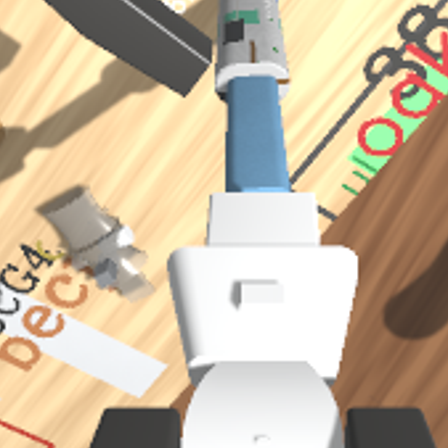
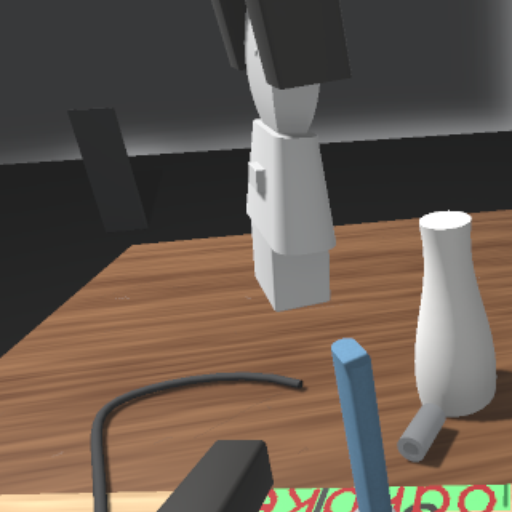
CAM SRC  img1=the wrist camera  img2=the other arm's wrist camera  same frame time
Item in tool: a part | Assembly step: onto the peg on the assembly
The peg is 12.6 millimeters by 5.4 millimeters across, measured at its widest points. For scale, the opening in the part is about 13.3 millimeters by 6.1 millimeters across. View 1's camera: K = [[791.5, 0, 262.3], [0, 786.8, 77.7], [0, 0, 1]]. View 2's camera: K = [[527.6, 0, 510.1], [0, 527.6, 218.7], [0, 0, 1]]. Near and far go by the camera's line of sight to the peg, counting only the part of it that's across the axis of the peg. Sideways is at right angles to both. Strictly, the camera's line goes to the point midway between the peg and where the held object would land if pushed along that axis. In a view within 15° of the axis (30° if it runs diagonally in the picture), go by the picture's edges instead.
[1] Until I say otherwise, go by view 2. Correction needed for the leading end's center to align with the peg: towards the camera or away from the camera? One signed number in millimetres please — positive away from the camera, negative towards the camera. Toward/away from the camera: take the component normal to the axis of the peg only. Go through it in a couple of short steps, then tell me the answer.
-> View 2: leading end at (291, 288), peg at (350, 352)
View 1: leading end at (262, 214), peg at (258, 200)
Let g be the gap along the axis, d the offset away from view 2's camera, and s the offset to the right in view 2
s ≈ -8.9 mm
In view 2 it looks 14.3 mm out along the axis: 0.84 g + 0.54 d + 0.02 s = 14.3
In view 1 it looks 0.6 mm across the axis (right is positive): 0.97 d - 0.26 s = 0.6
Solving: g = 18.4 mm, d = -1.8 mm
Answer: 1.8
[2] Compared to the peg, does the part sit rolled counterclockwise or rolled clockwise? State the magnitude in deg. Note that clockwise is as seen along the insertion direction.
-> clockwise, 3 degrees
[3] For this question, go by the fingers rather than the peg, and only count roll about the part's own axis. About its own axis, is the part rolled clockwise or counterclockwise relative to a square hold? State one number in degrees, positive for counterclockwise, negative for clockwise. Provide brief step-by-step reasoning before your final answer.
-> Across its leading end, its midline runs from (264, 293) to (317, 283)
Square in the fingers, that would run from (264, 293) to (317, 283)
So it's rolled about 0°
Answer: 0
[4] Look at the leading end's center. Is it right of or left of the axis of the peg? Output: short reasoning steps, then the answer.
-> Leading end at (291, 288), peg at (350, 352)
Gap along the axis ≈ 18.3 mm
Pushed straight on, it lands at (306, 367)
Its miss has a component of 45.6 px left
Scale that way ≈ 5.13 px/mm
Offset = 45.6 / 5.13 = 8.9 mm
Answer: left
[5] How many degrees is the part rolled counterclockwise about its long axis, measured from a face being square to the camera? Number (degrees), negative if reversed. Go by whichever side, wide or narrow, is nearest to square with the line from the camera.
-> 13
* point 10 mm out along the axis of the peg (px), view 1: (259, 231)
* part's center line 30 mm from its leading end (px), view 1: (262, 366)
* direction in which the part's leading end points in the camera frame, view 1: [0.00, -0.51, 0.86]
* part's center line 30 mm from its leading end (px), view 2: (284, 133)
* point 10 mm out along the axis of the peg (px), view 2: (344, 311)
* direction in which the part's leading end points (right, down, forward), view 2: [-0.09, 0.94, 0.32]
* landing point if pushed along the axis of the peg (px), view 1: (259, 158)
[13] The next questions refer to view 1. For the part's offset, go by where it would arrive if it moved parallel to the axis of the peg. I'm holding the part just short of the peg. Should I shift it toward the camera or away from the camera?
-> I should shift it away from the camera.
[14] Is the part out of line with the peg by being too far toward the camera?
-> Yes
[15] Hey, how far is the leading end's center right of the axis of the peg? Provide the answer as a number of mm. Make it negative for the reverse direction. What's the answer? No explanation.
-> 0.7
